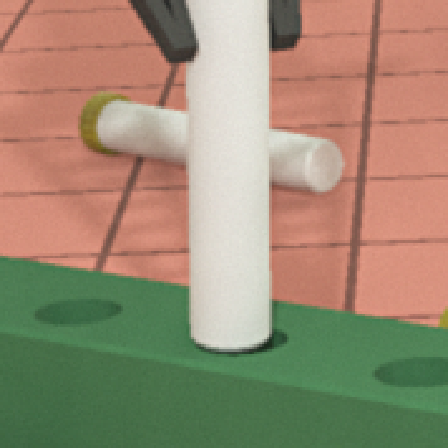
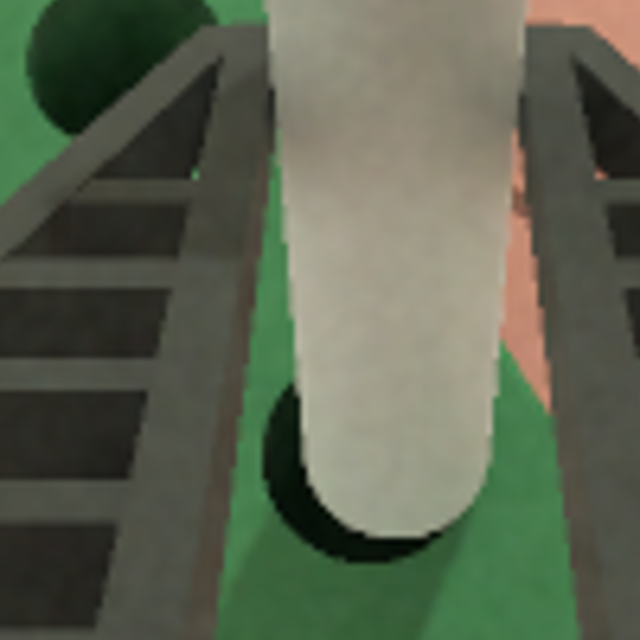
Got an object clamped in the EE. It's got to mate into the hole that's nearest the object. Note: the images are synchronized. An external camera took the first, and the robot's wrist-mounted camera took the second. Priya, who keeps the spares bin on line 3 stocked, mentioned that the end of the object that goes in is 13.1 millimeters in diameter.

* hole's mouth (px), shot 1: (242, 340)
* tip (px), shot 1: (230, 338)
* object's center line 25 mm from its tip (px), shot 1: (229, 194)
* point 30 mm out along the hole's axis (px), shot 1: (231, 163)
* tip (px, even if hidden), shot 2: (396, 451)
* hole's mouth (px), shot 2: (369, 453)
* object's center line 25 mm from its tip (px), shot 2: (396, 309)
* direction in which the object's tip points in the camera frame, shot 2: [0.00, 0.59, 0.81]
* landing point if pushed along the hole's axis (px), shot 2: (396, 454)
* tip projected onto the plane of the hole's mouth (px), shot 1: (230, 342)

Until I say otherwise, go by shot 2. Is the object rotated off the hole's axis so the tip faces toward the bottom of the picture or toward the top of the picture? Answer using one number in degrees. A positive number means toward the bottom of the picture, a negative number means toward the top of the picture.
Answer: 6

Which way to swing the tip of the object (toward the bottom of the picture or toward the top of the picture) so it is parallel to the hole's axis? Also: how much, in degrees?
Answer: 6 degrees up

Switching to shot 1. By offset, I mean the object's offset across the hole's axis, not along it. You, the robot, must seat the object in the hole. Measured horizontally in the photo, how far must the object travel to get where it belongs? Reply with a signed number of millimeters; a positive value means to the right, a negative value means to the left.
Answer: +1.9 mm

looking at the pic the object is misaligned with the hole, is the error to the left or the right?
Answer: to the left
